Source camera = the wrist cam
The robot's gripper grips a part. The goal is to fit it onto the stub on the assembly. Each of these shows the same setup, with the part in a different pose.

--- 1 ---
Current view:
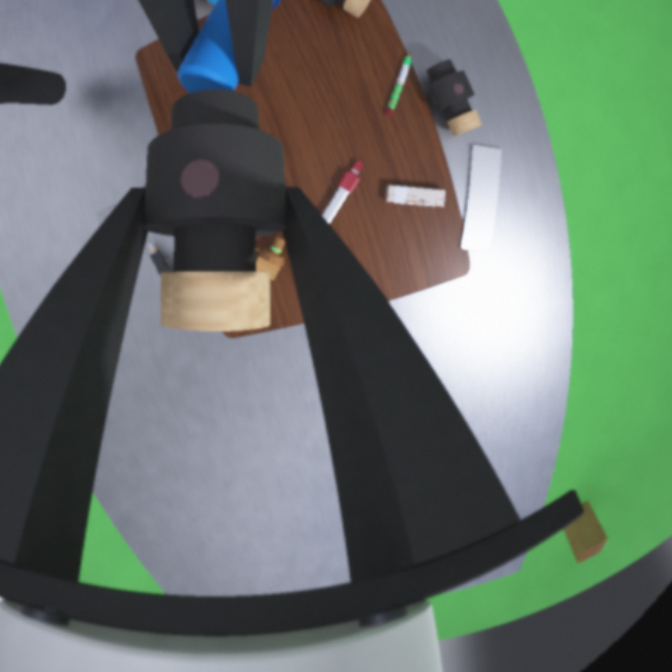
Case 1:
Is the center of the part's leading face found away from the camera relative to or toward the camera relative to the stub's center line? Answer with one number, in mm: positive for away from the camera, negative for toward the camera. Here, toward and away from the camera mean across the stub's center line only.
0.1
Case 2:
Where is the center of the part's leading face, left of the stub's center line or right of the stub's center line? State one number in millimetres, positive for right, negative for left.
8.1
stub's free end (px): (202, 87)
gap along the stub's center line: 6.9 mm

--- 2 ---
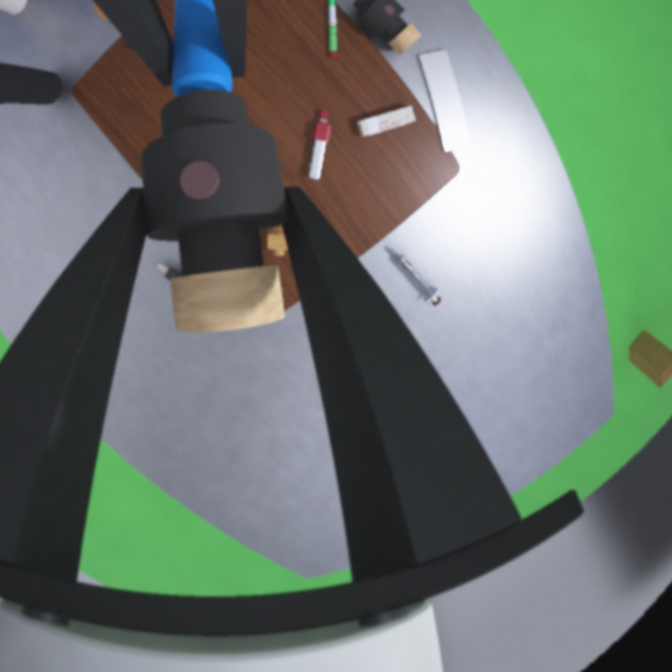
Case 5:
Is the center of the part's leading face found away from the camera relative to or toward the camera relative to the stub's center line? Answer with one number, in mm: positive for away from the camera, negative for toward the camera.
2.1
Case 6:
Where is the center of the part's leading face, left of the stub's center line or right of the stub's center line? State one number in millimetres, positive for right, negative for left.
0.3
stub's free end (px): (202, 93)
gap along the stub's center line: 6.9 mm

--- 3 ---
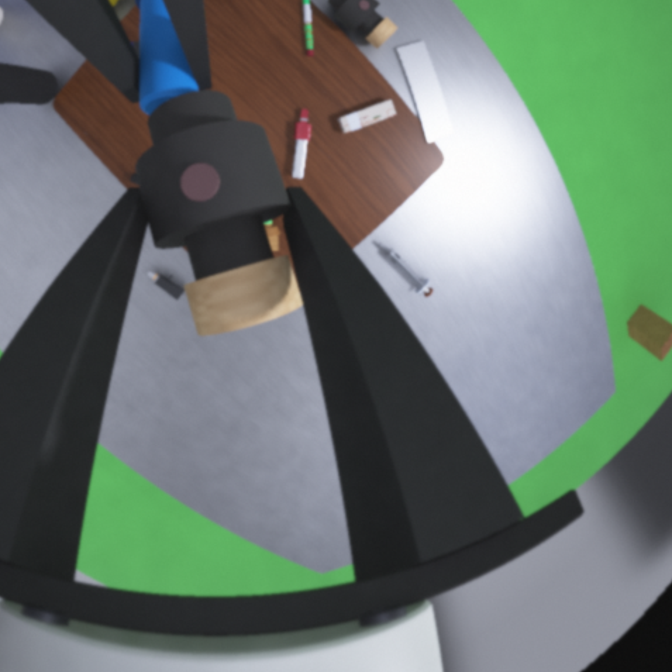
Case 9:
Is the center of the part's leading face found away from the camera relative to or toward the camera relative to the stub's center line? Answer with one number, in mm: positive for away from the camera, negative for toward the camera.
-0.5
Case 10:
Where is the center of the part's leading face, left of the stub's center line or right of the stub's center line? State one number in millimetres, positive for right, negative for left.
7.6
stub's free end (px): (169, 108)
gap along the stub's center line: 3.3 mm

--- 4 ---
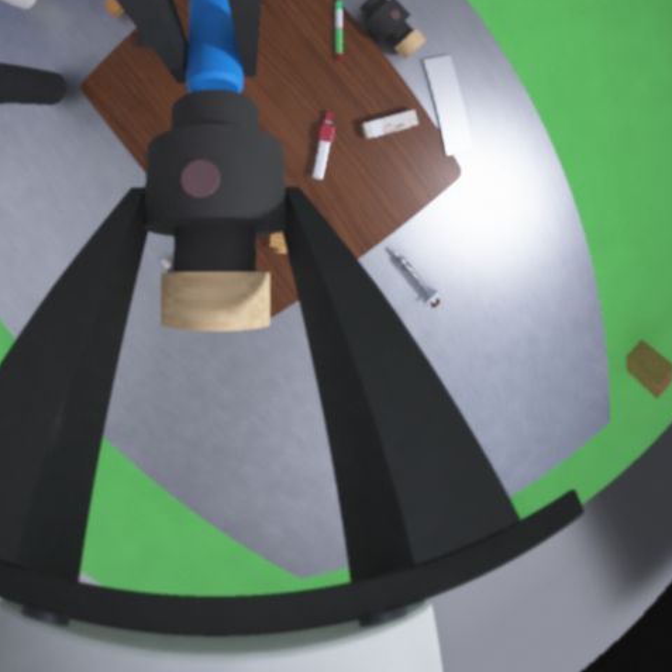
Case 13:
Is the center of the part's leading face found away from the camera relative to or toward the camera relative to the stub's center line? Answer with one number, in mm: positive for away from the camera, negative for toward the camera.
-4.1
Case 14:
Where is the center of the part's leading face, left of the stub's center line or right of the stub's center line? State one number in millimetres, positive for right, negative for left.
0.0
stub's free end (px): (214, 90)
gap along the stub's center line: 11.3 mm

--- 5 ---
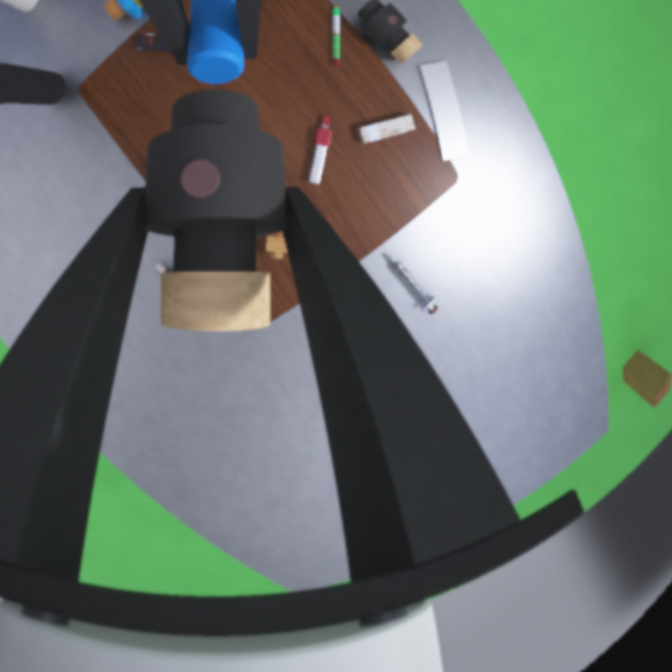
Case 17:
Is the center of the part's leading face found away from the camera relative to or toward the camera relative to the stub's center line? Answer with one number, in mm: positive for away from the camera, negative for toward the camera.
0.0
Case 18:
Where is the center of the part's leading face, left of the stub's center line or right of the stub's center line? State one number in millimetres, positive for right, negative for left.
-0.1
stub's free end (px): (215, 71)
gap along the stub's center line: 19.1 mm
